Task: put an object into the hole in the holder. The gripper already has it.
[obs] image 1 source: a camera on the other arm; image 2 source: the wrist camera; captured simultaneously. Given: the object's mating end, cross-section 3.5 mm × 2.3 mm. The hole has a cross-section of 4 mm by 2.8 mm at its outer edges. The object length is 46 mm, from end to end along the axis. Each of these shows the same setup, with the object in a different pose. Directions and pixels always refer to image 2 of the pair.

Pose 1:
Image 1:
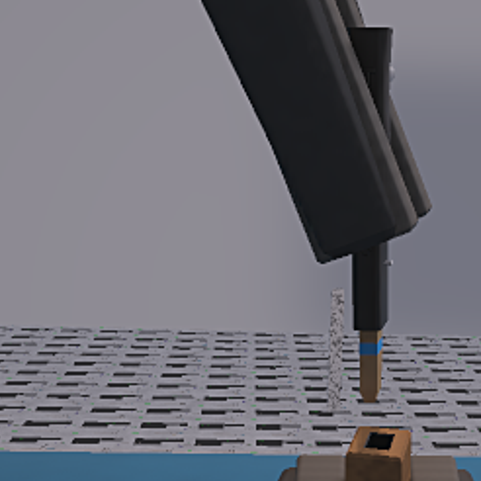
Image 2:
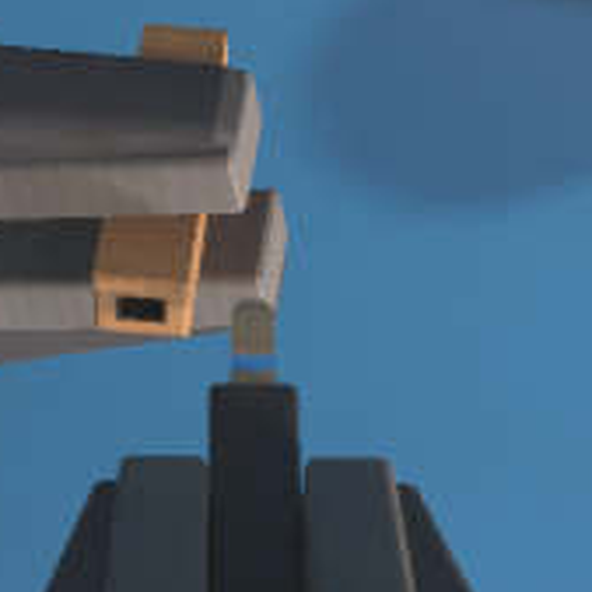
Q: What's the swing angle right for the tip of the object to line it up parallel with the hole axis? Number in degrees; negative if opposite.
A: 5.4

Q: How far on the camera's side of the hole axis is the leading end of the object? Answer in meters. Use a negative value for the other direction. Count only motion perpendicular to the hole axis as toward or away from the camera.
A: 0.004

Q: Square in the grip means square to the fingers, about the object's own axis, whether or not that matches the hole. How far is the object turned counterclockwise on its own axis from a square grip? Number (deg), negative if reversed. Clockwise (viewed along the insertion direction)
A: 0.0
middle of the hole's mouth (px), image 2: (140, 309)
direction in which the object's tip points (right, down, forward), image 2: [0.01, -0.68, 0.73]

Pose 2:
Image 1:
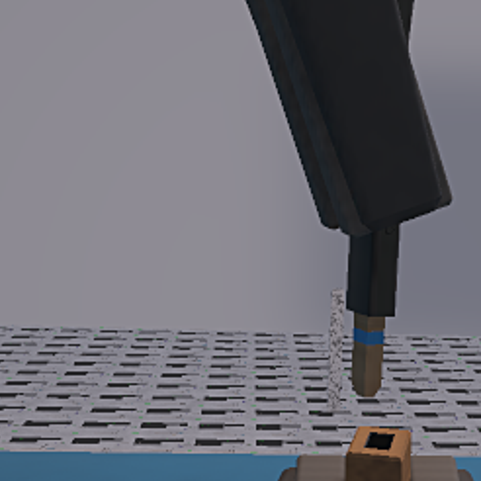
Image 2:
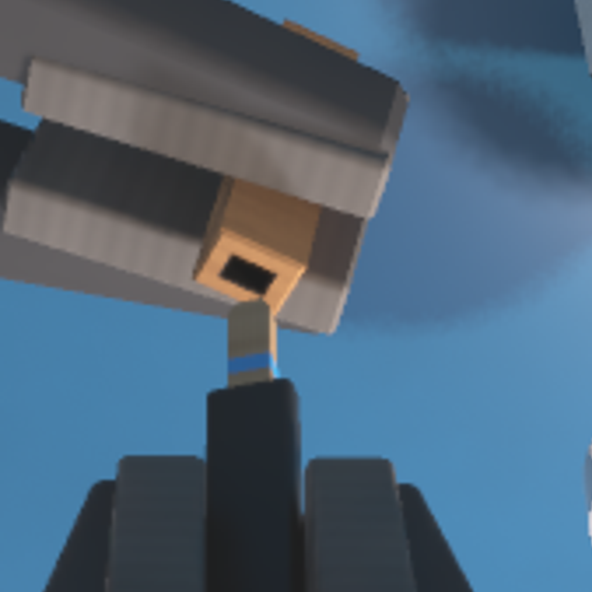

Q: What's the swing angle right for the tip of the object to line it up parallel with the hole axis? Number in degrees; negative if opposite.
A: 11.6

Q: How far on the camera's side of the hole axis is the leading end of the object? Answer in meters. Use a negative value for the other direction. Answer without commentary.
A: 0.002

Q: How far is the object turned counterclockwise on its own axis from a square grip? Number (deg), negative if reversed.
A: 16.2
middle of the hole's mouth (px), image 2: (247, 275)
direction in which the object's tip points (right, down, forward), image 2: [0.01, -0.68, 0.73]

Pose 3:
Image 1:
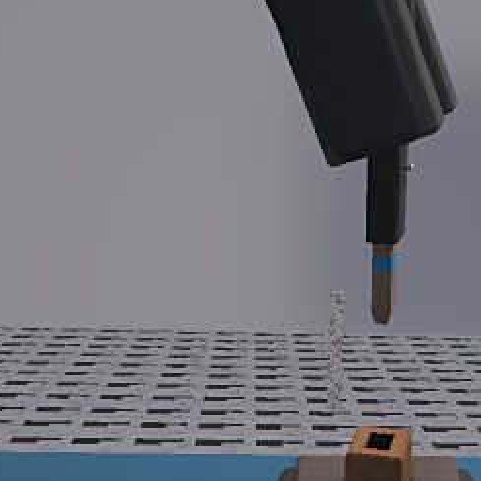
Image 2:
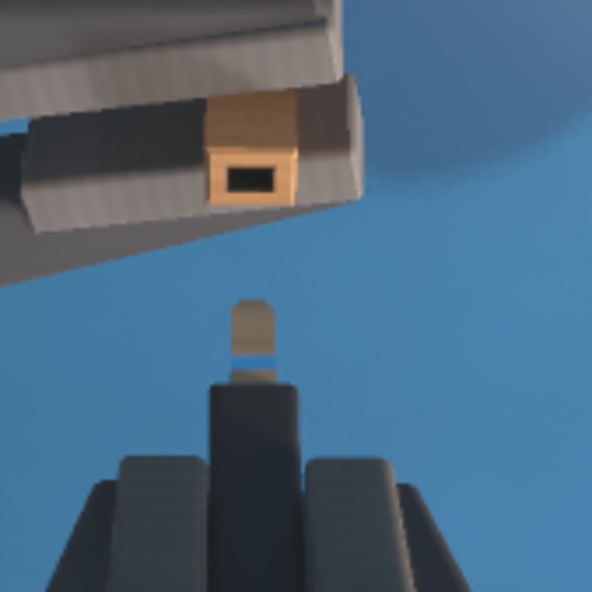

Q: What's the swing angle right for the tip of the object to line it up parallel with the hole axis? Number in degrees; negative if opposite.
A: 0.0

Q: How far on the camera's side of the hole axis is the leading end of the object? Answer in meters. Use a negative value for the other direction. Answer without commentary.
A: 0.000

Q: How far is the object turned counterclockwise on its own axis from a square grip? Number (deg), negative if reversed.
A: 0.0
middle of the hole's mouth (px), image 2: (250, 179)
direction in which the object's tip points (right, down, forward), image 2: [0.01, -0.68, 0.73]

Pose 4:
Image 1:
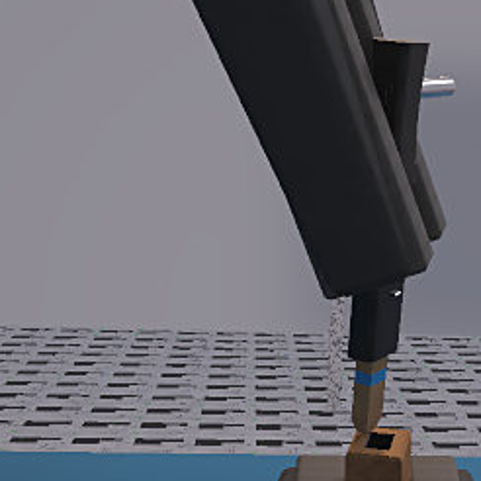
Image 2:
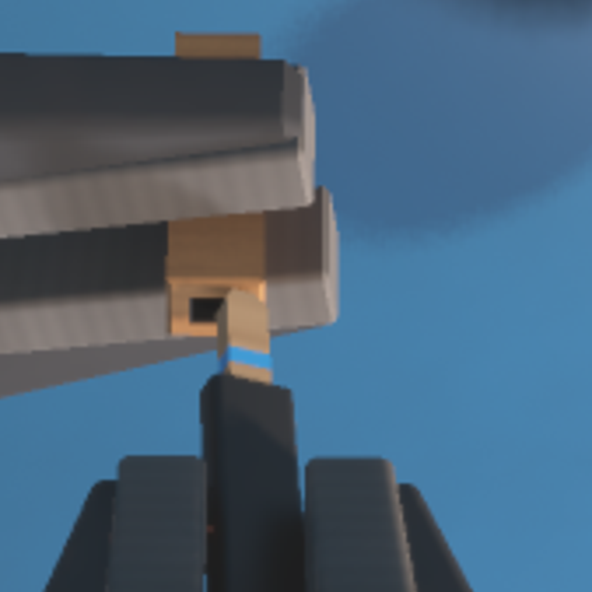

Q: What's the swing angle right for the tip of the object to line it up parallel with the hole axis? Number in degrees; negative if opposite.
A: 2.2

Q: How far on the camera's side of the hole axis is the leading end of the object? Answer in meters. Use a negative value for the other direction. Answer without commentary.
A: 0.002

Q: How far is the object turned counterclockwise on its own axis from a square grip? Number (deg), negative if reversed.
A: -21.5
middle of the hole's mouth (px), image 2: (215, 311)
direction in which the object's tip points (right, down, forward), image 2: [-0.03, -0.72, 0.69]

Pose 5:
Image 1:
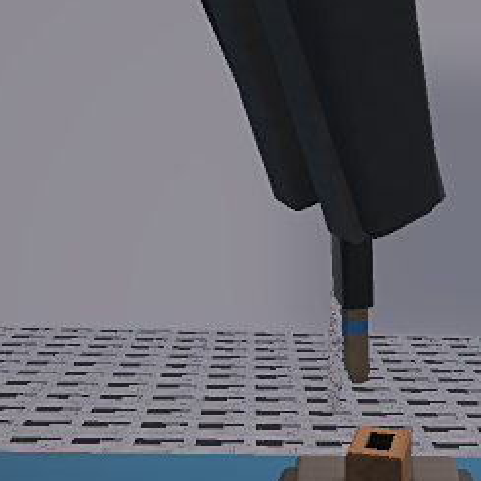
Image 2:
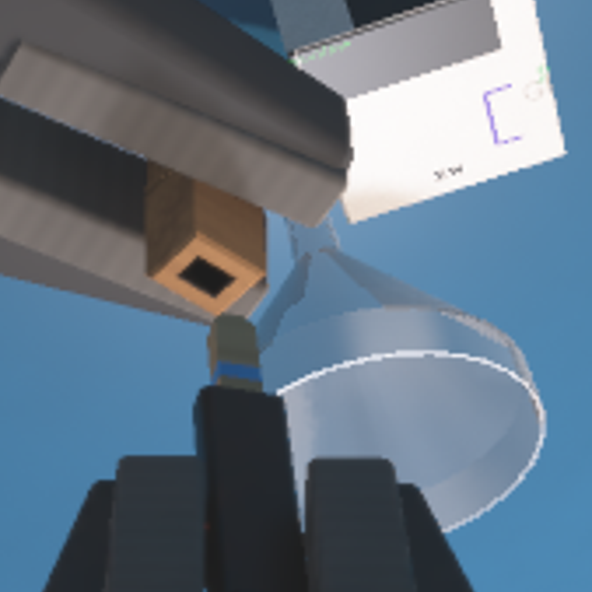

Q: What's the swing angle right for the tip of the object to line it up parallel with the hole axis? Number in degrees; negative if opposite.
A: 2.2

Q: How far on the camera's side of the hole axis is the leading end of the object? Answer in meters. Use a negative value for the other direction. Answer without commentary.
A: 0.002

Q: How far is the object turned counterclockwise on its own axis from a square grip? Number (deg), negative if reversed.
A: -15.1
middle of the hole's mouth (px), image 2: (206, 277)
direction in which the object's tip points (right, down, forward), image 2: [-0.06, -0.62, 0.78]
